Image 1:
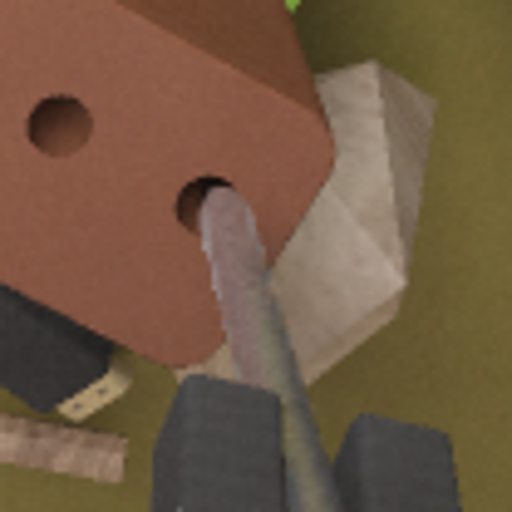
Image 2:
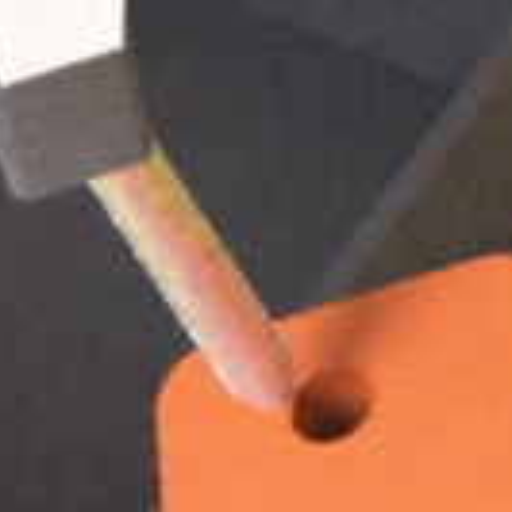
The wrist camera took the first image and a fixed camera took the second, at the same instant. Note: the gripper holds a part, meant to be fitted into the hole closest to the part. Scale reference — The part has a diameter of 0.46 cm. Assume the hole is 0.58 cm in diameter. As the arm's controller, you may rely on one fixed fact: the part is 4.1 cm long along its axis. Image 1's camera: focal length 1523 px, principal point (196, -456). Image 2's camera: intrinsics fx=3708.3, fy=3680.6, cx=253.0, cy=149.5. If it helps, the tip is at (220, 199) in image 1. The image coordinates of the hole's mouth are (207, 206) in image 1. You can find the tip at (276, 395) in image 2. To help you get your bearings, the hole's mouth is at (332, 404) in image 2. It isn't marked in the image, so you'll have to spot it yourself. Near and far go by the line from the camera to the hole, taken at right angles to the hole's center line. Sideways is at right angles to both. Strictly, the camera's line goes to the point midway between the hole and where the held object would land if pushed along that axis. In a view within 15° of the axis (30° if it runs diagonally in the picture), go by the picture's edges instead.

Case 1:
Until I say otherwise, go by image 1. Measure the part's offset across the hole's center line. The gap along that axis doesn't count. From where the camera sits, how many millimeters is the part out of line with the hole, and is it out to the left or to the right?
1.2 mm, to the right
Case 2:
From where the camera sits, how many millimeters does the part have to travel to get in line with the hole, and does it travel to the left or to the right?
1.2 mm, to the left
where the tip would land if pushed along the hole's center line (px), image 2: (296, 424)
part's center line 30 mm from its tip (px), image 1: (287, 442)
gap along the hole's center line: 3.4 mm
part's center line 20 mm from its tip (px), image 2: (144, 196)
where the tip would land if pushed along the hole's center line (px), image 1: (216, 179)
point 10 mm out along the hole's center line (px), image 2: (273, 314)
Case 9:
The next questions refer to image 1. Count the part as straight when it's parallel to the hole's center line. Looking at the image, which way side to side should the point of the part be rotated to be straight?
Right
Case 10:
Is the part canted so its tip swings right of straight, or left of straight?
Left
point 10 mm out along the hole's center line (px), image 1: (219, 271)
